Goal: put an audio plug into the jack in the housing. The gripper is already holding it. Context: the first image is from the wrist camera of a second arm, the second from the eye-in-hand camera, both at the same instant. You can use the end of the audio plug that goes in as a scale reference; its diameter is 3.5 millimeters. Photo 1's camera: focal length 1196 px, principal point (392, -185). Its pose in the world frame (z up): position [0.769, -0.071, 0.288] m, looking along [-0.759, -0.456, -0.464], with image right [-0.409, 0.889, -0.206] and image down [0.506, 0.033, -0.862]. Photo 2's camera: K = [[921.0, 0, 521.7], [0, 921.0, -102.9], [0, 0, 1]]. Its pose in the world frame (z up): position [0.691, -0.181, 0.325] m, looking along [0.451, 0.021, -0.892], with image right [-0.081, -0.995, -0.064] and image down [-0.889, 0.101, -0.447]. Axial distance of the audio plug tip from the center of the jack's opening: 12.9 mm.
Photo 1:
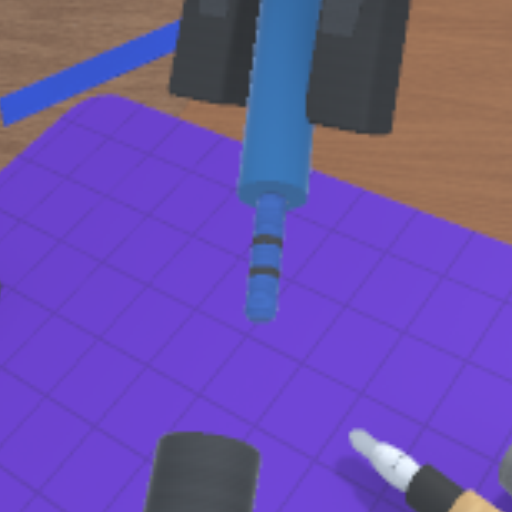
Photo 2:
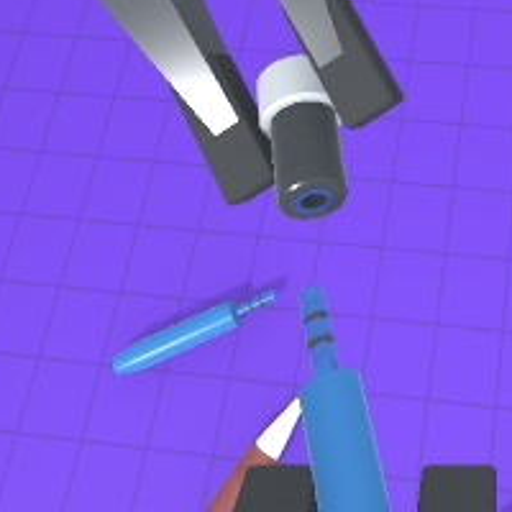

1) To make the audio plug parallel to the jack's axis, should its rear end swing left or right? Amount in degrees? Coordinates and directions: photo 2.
left, 4°
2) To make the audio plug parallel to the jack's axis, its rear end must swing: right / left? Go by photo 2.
left
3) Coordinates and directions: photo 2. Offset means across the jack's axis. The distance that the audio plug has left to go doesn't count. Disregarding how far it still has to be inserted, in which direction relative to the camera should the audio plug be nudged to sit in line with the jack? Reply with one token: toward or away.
toward
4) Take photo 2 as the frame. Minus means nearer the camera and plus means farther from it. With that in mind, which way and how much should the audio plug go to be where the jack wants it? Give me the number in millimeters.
-2 mm
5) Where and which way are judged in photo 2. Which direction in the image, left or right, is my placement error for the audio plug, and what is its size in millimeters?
Left, 2 mm
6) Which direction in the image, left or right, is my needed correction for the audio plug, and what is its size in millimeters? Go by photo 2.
Right, 2 mm
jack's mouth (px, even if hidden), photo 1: (210, 444)
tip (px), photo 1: (259, 319)
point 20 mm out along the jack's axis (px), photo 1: (246, 249)
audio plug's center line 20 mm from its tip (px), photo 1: (277, 148)
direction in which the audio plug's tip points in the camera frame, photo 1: [-0.03, 0.75, -0.66]
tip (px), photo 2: (310, 290)
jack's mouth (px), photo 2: (313, 201)
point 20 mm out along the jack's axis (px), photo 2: (329, 328)
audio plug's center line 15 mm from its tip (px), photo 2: (331, 393)
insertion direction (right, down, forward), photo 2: [-0.27, -0.64, 0.72]
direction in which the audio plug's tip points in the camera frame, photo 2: [-0.35, -0.62, 0.71]
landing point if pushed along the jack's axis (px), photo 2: (301, 211)
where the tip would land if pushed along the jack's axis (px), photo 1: (237, 449)
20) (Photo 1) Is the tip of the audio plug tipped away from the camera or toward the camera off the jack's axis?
toward
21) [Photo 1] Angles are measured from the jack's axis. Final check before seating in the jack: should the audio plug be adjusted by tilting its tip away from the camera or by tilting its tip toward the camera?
It should be adjusted by tilting its tip 2° away from the camera.
